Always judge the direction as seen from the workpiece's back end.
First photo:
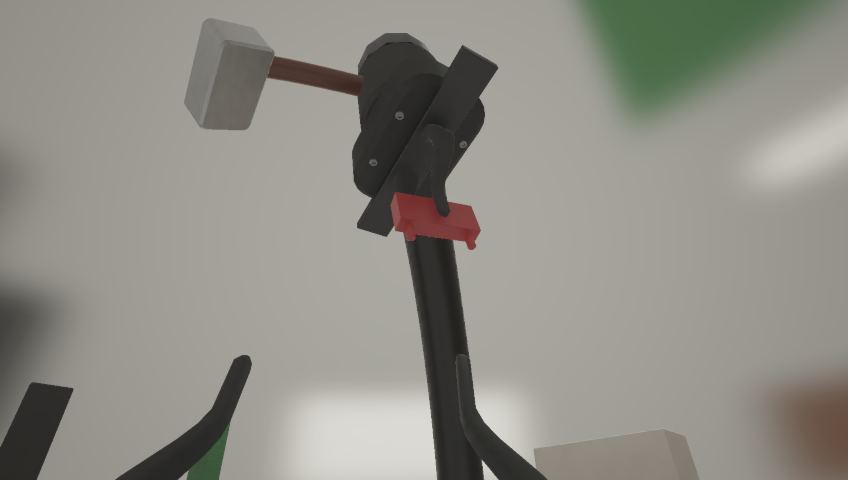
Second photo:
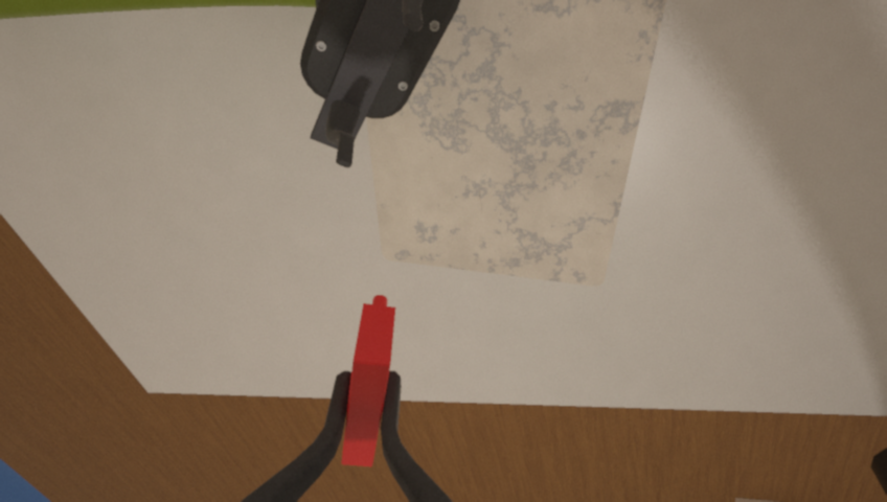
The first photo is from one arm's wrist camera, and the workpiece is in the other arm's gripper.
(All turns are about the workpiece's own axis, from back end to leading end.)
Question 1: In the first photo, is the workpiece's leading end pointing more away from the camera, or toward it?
toward

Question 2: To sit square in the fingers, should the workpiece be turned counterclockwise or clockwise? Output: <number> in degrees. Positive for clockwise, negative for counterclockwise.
-11
